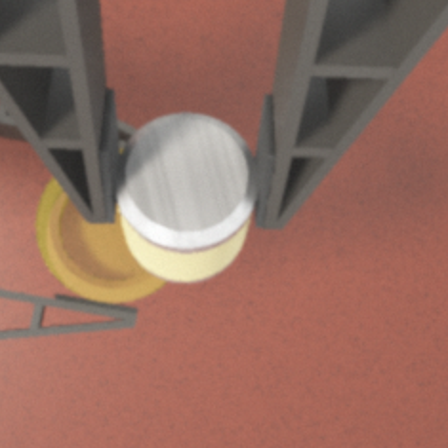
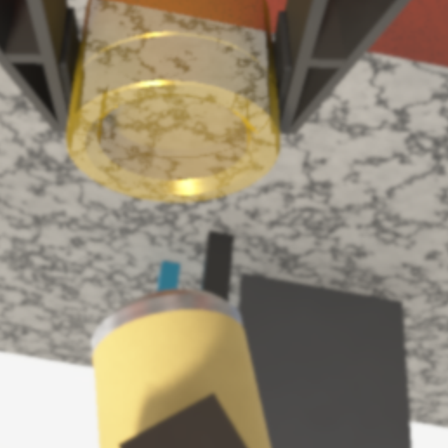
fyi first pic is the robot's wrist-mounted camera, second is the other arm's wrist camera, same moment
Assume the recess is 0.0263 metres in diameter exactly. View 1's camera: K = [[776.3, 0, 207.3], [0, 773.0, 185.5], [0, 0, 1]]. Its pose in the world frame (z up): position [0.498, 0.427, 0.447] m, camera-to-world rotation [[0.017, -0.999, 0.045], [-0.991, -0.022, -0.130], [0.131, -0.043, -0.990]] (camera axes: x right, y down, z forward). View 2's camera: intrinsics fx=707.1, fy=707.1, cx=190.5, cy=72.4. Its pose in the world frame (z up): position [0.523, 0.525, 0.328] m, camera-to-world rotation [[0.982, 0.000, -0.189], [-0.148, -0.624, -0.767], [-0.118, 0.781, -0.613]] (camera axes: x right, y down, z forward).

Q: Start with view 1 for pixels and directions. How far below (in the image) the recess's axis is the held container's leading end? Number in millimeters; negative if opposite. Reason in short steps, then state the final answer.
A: Leading end at (185, 227), recess at (115, 223)
Gap along the axis ≈ 24.1 mm
Pushed straight in, it lands at (175, 237)
Its miss has a component of 12.7 px down in the image
Scale that way ≈ 4.24 px/mm
Offset = 12.7 / 4.24 = 3.0 mm
Answer: 3.0
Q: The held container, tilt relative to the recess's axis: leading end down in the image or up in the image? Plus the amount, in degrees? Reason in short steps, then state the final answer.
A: Leading end at (185, 227)
30 mm back along its center line: (186, 176)
If it were straight, that would be at (201, 209)
The difference has a component of 33.3 px up in the image
At about 5.89 px/mm, that's 33.3 / 5.89 = 5.7 mm
Its tail end leans asin(5.7 / 30) = 11° that way, so its leading end points down in the image
Answer: Down, 11°
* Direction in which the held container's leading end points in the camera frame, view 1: [-0.04, 0.34, 0.94]
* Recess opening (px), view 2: (173, 150)
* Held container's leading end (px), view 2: (165, 321)
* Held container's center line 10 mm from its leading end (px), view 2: (174, 382)
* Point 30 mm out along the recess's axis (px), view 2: (167, 325)
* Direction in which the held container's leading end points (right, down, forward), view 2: [-0.16, -0.68, 0.71]
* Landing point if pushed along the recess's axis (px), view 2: (170, 193)
